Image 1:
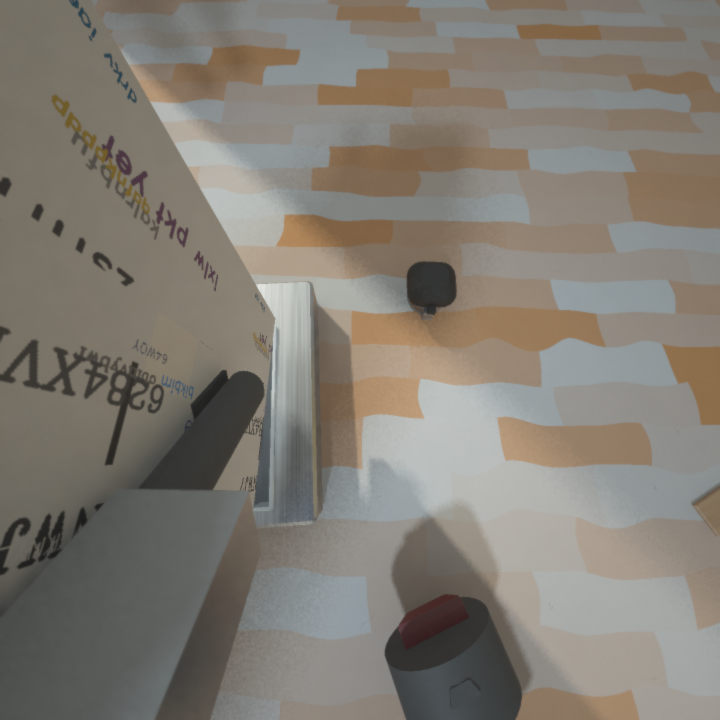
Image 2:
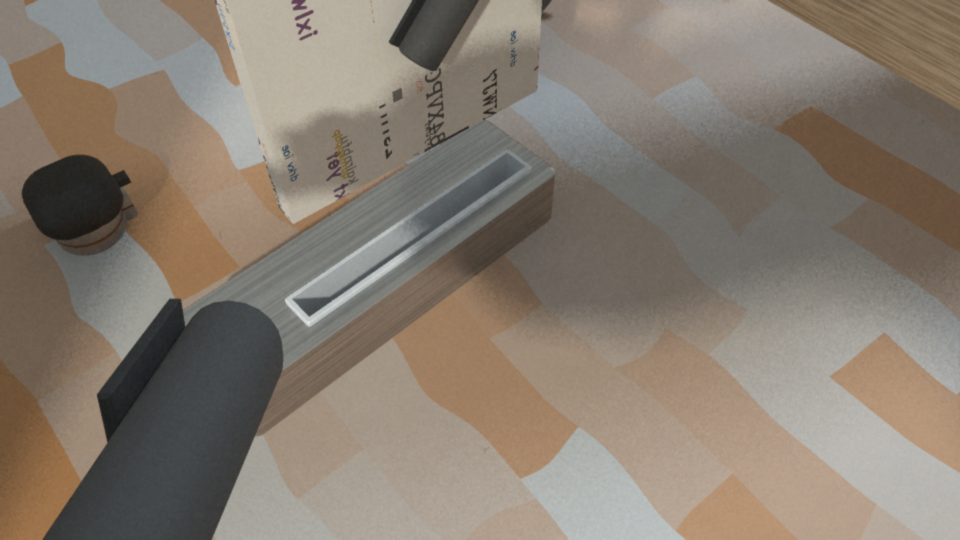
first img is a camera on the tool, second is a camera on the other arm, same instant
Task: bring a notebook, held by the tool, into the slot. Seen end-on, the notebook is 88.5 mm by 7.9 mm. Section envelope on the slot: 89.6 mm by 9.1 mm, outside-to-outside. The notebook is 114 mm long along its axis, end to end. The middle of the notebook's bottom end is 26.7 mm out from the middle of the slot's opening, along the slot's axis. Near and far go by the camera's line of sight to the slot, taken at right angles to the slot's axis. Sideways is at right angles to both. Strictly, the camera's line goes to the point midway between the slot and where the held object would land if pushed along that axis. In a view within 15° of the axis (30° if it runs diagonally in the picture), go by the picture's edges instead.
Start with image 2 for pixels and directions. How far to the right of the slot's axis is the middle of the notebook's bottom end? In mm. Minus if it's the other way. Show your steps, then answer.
Leading end at (415, 148), slot at (415, 228)
Gap along the axis ≈ 26.7 mm
Pushed straight in, it lands at (422, 208)
Its miss has a component of 8.3 px to the right
Scale that way ≈ 3.11 px/mm
Offset = 8.3 / 3.11 = 2.7 mm
Answer: +2.7
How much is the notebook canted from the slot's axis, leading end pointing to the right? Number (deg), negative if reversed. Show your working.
Leading end at (415, 148)
30 mm back along its center line: (407, 67)
If it were straight, that would be at (407, 67)
The difference has a component of 0.0 px to the right
At about 3.71 px/mm, that's 0.0 / 3.71 = 0.0 mm
Its tail end leans asin(0.0 / 30) = 0° that way
Answer: 0
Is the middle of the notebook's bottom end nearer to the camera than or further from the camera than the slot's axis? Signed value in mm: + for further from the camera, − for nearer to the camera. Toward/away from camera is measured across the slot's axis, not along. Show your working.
Image 2: leading end at (415, 148), slot at (415, 228)
Image 1: leading end at (255, 416), slot at (262, 409)
Let g be the gap along the axis, d the offset away from image 2's camera, and s the offset to the right in image 2
s ≈ 2.7 mm
In image 2 it looks 23.8 mm out along the axis: 0.65 g + 0.76 d - 0.01 s = 23.8
In image 1 it looks 1.1 mm out along the axis: 0.33 g - 0.94 d + 0.1 s = 1.1
Solving: g = 26.7 mm, d = 8.5 mm
Answer: +8.5
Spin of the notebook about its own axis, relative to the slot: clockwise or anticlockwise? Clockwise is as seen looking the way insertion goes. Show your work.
Across its leading end, its midline runs from (288, 217) to (527, 87)
Matched to the slot, that would run from (295, 224) to (520, 82)
So it's rolled about 5° clockwise
Answer: Clockwise
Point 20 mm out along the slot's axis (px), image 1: (248, 403)
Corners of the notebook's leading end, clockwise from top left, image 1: (260, 320), (273, 320), (248, 536), (232, 536)
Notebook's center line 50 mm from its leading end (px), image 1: (191, 390)
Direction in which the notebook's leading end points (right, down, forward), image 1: [-0.01, 0.31, 0.95]
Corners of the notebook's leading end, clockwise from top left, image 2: (282, 211), (521, 82), (533, 92), (293, 223)
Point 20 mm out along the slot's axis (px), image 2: (410, 185)
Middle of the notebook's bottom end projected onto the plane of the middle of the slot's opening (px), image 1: (272, 423)
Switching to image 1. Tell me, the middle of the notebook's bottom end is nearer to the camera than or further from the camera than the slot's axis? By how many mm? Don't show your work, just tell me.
Nearer, 7.9 mm
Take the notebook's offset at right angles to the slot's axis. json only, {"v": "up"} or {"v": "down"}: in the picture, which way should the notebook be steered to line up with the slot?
{"v": "up"}
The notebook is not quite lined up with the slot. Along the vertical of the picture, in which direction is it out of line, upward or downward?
Downward
